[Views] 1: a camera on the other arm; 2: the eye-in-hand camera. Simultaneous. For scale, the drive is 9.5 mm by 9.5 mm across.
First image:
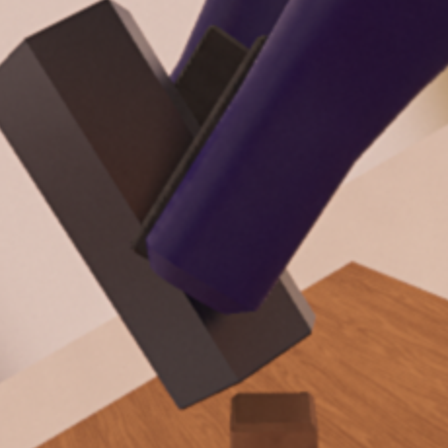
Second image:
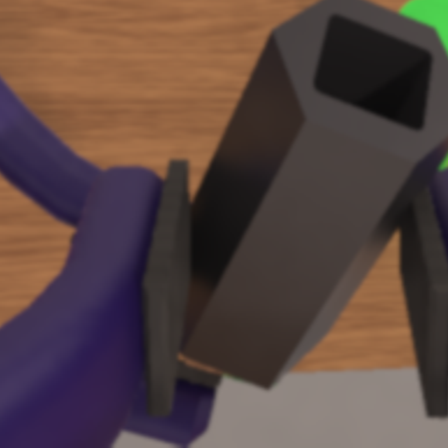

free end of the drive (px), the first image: (273, 407)
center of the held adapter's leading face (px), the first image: (250, 364)
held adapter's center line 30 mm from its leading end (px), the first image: (100, 123)
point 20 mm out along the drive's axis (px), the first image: (271, 229)
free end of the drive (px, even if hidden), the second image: (236, 329)
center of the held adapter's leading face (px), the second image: (241, 305)
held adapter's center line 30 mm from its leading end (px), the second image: (339, 132)
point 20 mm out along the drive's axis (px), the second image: (227, 322)
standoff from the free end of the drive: 5.1 mm
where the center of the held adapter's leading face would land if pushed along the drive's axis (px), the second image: (243, 307)
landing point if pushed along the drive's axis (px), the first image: (251, 406)
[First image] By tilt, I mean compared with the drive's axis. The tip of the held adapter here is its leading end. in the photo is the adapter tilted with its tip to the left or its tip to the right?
right
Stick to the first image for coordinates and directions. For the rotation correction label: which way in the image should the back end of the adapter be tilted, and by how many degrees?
Right, 31°
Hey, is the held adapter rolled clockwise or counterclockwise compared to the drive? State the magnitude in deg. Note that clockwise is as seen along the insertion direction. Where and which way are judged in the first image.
clockwise, 3°
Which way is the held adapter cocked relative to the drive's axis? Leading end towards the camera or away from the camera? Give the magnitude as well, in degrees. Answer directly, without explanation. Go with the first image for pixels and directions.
towards, 14°
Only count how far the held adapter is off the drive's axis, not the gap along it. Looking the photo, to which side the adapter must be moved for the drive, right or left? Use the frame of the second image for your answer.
Left
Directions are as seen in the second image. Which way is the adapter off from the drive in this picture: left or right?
right
